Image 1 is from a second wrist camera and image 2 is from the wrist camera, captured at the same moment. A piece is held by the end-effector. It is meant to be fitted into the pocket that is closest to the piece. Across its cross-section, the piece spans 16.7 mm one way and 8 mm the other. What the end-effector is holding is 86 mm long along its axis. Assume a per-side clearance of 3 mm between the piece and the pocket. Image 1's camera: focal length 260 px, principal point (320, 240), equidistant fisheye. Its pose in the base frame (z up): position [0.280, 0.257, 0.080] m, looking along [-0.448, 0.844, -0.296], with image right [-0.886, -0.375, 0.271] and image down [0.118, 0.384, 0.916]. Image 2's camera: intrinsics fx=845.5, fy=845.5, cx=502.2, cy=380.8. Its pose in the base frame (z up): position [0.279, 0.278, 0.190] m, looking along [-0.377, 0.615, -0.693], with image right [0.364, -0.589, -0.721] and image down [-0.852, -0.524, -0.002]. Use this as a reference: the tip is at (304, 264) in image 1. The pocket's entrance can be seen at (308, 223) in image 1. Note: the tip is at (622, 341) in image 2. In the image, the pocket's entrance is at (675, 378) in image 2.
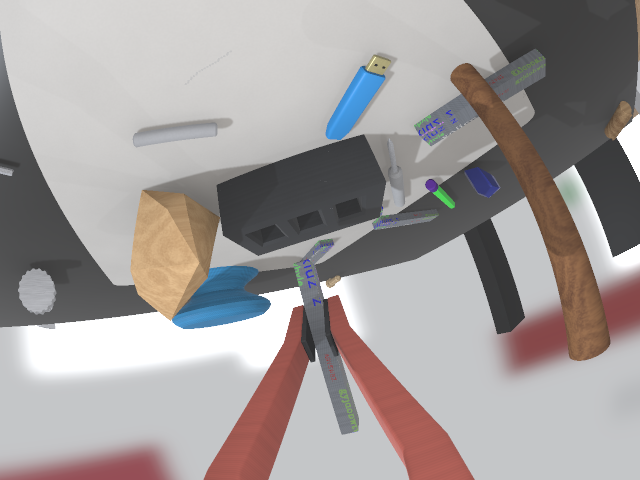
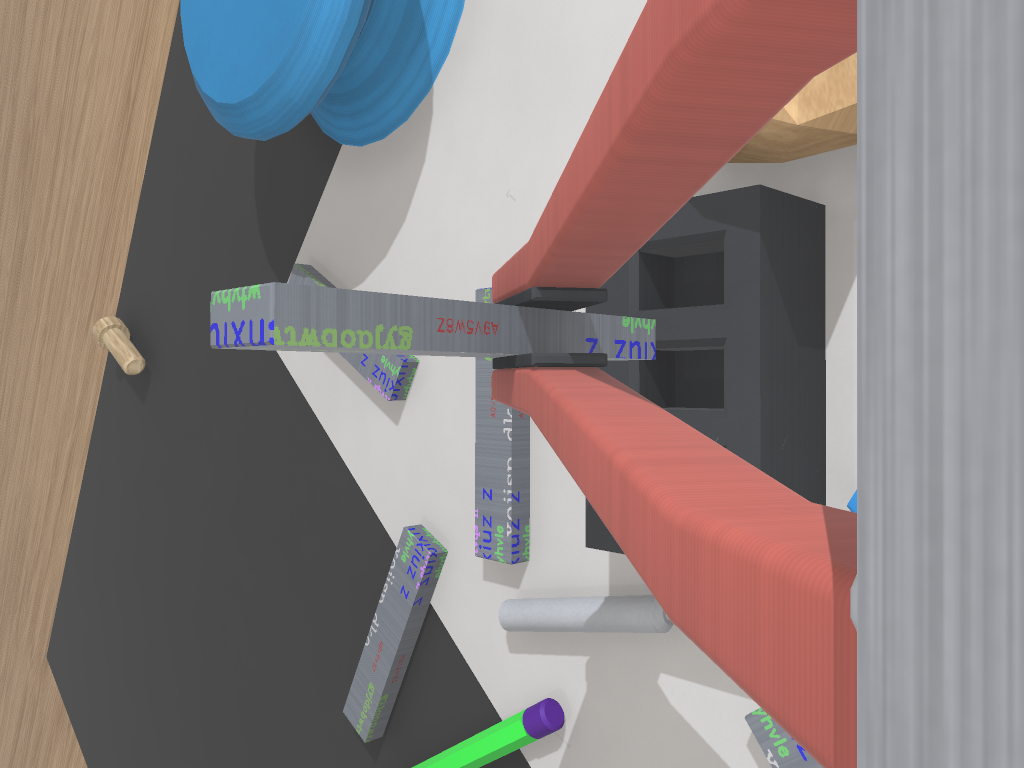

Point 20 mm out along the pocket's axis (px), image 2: (619, 378)
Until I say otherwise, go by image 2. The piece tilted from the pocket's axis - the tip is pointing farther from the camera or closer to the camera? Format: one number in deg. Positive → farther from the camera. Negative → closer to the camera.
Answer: +2
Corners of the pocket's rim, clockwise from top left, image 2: (634, 349), (719, 345), (719, 411), (634, 408)
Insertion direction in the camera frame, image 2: [0.72, 0.00, 0.69]
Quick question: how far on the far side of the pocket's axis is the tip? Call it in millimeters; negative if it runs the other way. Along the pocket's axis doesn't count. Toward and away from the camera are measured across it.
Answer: -1.1
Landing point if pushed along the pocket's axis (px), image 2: (680, 344)
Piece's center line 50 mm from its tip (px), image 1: (331, 361)
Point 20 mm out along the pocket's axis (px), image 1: (319, 258)
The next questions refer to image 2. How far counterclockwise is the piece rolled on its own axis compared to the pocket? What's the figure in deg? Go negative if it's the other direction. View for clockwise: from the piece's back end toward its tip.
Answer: 0
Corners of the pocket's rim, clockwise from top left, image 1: (291, 220), (318, 211), (324, 226), (301, 233)
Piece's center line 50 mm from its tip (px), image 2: (440, 329)
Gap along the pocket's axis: 21.0 mm
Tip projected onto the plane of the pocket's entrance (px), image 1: (294, 227)
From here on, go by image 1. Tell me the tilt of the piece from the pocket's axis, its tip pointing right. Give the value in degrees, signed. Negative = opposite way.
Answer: 0
